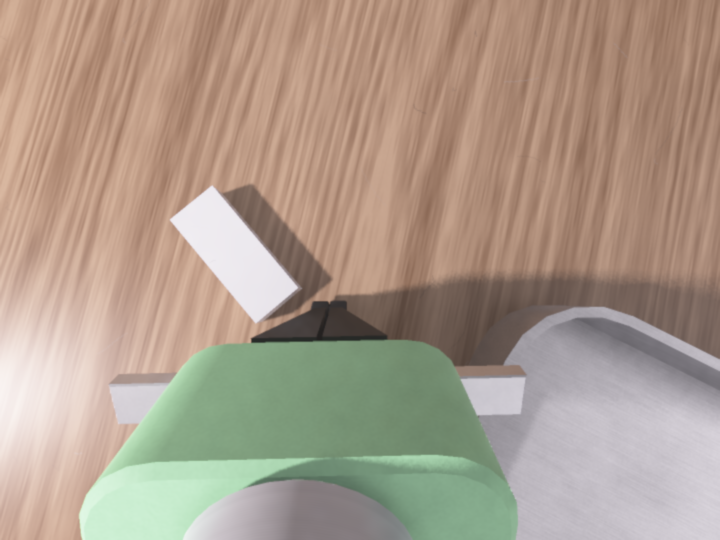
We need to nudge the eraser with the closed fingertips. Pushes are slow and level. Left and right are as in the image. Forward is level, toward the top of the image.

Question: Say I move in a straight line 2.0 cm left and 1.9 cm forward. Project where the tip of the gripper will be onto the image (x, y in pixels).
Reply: (281, 272)

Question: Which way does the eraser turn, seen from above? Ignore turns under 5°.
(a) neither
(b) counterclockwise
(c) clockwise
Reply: b
